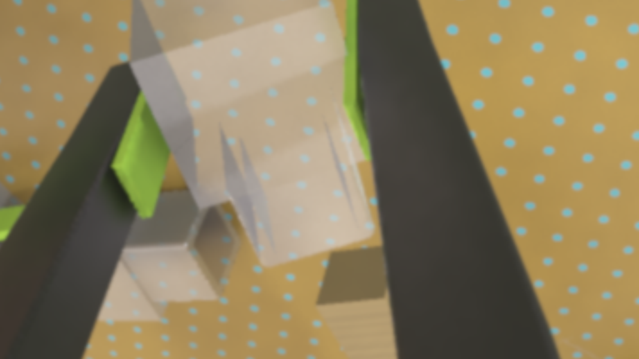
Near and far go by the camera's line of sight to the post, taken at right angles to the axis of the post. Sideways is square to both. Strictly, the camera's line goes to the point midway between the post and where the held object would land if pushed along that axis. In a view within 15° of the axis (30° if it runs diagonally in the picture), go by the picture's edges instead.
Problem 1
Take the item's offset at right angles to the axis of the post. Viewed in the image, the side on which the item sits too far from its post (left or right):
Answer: Left
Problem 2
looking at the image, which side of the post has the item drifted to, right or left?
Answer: left
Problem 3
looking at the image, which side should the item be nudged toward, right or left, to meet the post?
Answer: right
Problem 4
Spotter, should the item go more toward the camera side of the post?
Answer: No
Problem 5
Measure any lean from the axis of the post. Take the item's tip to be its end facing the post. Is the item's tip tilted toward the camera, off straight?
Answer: No.
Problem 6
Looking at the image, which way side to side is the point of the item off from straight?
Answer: Left
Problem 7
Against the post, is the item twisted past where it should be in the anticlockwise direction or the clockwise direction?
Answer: anticlockwise
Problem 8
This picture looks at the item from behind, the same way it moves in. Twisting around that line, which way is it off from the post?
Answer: Counterclockwise.
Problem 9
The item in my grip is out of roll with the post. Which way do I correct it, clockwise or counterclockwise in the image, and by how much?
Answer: Clockwise, by 21°.
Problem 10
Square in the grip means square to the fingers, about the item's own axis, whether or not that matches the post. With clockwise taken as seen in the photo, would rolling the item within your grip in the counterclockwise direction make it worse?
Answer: Yes
